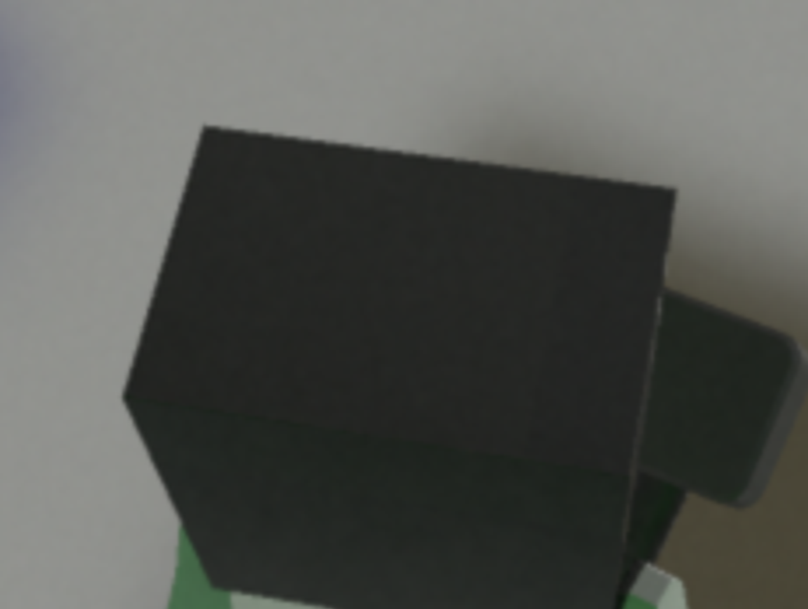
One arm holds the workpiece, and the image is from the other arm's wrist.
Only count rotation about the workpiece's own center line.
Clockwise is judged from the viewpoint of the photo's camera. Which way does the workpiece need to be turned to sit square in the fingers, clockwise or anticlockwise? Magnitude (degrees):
clockwise, 19 degrees
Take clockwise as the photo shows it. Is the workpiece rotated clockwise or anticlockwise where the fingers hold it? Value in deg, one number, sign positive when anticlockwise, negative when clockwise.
19
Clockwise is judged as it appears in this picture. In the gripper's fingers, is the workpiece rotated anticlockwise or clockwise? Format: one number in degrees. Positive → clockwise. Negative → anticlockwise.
-19
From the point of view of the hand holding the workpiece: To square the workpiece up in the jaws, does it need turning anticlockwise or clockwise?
anticlockwise
